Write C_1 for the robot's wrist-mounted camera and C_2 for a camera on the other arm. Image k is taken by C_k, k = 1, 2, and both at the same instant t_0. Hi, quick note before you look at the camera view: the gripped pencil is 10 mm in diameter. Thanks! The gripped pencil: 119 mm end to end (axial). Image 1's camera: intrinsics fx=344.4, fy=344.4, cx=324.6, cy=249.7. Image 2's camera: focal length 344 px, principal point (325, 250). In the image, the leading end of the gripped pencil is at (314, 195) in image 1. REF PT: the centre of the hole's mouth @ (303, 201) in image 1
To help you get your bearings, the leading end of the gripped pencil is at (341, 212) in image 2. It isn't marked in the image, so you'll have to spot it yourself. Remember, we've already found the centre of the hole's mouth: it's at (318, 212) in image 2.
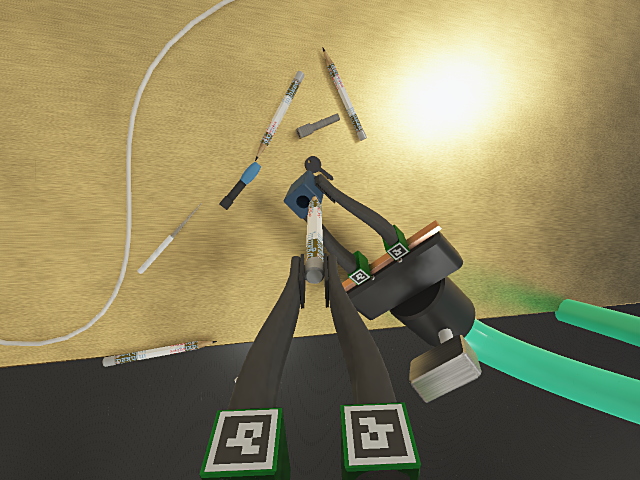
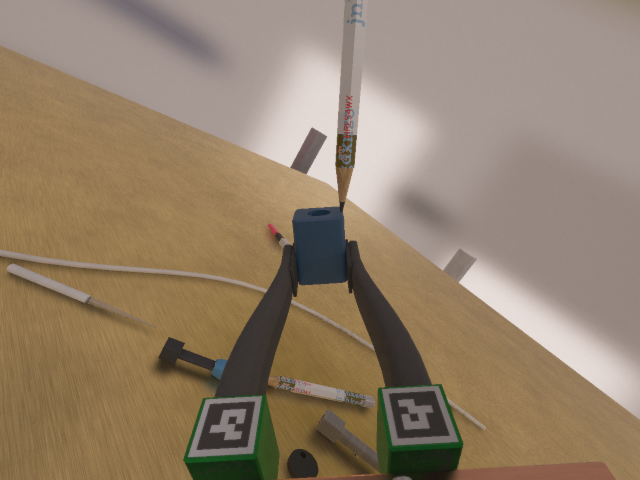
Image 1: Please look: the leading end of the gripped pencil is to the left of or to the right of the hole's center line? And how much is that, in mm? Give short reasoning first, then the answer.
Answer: Leading end at (314, 195), hole at (303, 201)
Gap along the axis ≈ 0.2 mm
Pushed straight in, it lands at (314, 195)
Its miss has a component of 9.1 px to the right
Scale that way ≈ 1.24 px/mm
Offset = 9.1 / 1.24 = 7.3 mm
=> 7.3 mm right
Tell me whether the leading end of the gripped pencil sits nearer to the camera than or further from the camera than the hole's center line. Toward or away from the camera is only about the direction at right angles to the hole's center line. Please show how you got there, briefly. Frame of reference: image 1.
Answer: Image 1: leading end at (314, 195), hole at (303, 201)
Image 2: leading end at (341, 212), hole at (318, 212)
Let g be the gap along the axis, d the offset away from image 1's camera, and s the offset to the right in image 1
s ≈ 7.4 mm
In image 1 it looks -7.9 mm out along the axis: 0.42 g + 0.91 d - 0.03 s = -7.9
In image 2 it looks -0.4 mm out along the axis: 0.97 g - 0.12 d - 0.22 s = -0.4
Solving: g = 0.2 mm, d = -8.5 mm
=> Nearer
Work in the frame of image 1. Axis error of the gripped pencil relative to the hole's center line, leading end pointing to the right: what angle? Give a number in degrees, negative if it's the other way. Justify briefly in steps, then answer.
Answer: Leading end at (314, 195)
50 mm back along its center line: (314, 220)
If it were straight, that would be at (306, 223)
The difference has a component of 6.7 px to the right
At about 1.48 px/mm, that's 6.7 / 1.48 = 4.5 mm
Its back end leans asin(4.5 / 50) = 5° that way, so its leading end points to the left
=> -5
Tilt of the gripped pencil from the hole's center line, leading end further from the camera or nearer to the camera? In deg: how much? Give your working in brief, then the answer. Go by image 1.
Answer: If it were straight, the gripped pencil would be seen about 23° from end-on
It's seen about 19° from end-on
Its back end leans 23 - 19 = 4° nearer to the camera, so its leading end points further from the camera
=> 4 degrees further
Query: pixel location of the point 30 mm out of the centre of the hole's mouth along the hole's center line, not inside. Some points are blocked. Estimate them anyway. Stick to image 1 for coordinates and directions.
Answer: (297, 217)
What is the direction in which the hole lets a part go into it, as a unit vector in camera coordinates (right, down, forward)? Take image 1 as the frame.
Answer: [0.08, -0.52, 0.85]
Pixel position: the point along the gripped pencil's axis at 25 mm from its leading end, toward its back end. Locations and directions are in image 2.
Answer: (345, 159)
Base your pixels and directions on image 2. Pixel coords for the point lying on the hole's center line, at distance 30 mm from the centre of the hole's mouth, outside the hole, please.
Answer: (314, 149)
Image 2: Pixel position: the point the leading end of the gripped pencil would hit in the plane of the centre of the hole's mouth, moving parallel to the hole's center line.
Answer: (341, 212)
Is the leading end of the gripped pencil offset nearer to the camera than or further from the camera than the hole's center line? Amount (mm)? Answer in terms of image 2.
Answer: 2.1 mm nearer
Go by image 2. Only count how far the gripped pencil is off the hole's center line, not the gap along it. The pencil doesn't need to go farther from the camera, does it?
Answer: Yes, it does.
